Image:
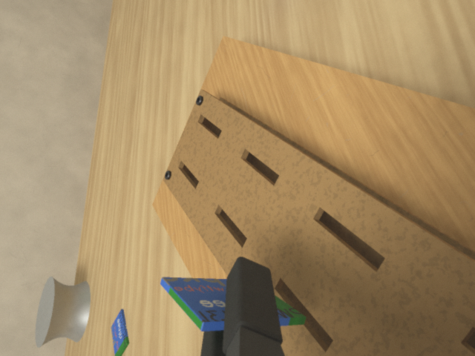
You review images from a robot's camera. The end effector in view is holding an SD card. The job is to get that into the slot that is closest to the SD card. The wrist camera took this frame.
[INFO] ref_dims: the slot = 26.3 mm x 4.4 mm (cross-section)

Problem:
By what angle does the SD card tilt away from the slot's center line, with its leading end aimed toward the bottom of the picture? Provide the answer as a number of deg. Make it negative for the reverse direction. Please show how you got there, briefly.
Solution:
Leading end at x=276, y=300
30 mm back along its center line: x=186, y=301
If it were straight, that would be at x=187, y=298
The difference has a component of 2.9 px toward the bottom of the picture
At about 4.34 px/mm, that's 2.9 / 4.34 = 0.7 mm
Its tail end leans asin(0.7 / 30) = 1° that way, so its leading end points toward the top of the picture
Answer: -1
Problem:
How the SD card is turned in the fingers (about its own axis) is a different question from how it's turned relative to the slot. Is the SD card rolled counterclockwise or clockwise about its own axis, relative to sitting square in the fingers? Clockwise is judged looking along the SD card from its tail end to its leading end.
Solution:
counterclockwise
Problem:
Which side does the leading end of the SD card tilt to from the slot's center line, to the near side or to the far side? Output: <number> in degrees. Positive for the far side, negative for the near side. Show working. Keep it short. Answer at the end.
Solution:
Leading end at x=276, y=300
30 mm back along its center line: x=186, y=301
If it were straight, that would be at x=187, y=298
The difference has a component of 1.5 px to the far side
At about 2.11 px/mm, that's 1.5 / 2.11 = 0.7 mm
Its tail end leans asin(0.7 / 30) = 1° that way, so its leading end points to the near side
Answer: -1
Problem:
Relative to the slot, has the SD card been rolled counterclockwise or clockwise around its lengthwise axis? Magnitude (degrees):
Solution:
counterclockwise, 16°
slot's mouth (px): x=300, y=311
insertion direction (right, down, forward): [0.79, 0.21, 0.58]
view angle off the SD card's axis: 47°
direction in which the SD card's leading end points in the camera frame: [0.80, 0.19, 0.57]
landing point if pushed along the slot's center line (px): x=299, y=300
